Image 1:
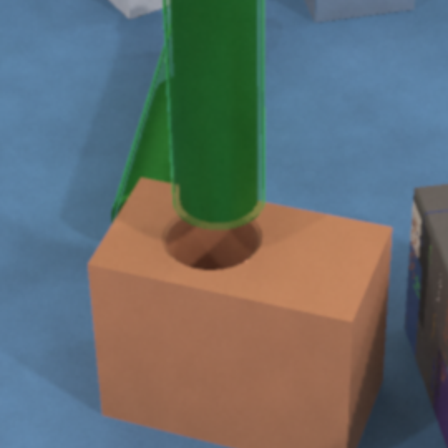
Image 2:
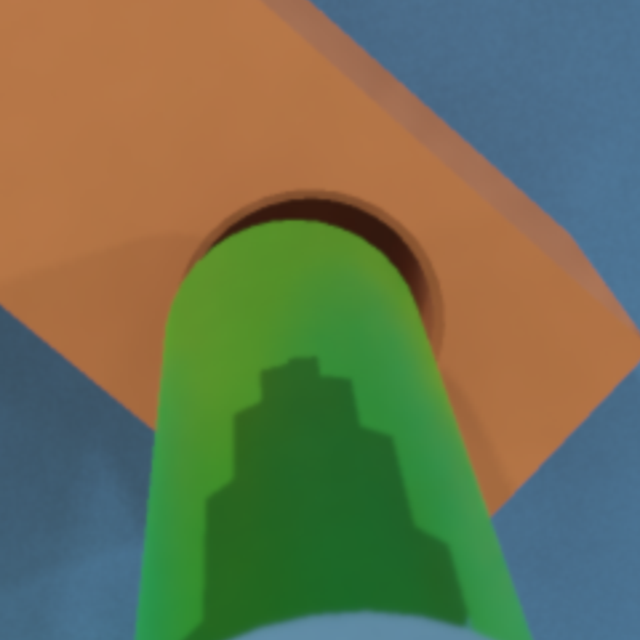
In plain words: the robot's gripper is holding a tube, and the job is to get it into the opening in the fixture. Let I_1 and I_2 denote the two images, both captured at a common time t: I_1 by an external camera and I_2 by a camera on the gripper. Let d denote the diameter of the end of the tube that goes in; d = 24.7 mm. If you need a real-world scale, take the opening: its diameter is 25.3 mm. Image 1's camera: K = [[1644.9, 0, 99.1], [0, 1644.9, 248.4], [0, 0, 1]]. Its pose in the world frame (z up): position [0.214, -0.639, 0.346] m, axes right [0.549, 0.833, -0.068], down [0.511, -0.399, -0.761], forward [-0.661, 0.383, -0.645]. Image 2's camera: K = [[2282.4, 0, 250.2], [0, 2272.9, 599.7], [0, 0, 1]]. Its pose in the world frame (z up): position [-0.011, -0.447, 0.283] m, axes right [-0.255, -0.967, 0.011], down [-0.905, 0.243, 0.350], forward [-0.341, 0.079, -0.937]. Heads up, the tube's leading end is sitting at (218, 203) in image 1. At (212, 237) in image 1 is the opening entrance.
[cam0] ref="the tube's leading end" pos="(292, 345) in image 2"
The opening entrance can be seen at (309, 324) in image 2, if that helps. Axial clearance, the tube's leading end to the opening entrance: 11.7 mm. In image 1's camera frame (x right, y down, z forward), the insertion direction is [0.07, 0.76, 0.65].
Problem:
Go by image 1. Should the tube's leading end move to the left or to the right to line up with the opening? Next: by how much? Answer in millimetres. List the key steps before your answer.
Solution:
Tip at (218, 203), opening at (212, 237)
Gap along the axis ≈ 11.7 mm
Pushed straight in, it lands at (219, 236)
Its miss has a component of 7.8 px to the right
Scale that way ≈ 3.7 px/mm
Offset = 7.8 / 3.7 = 2.1 mm
Answer: left, 2.1 mm
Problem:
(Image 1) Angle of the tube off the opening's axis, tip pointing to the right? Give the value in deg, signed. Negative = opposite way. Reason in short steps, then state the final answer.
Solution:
Tip at (218, 203)
50 mm back along its center line: (214, 45)
If it were straight, that would be at (214, 45)
The difference has a component of 0.0 px to the left
At about 4.06 px/mm, that's 0.0 / 4.06 = 0.0 mm
Its rear end leans asin(0.0 / 50) = 0° that way
Answer: 0
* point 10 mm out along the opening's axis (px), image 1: (211, 208)
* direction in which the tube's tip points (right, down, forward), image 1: [0.07, 0.76, 0.65]
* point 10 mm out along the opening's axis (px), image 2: (312, 348)
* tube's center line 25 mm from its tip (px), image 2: (301, 416)
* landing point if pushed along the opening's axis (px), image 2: (289, 317)
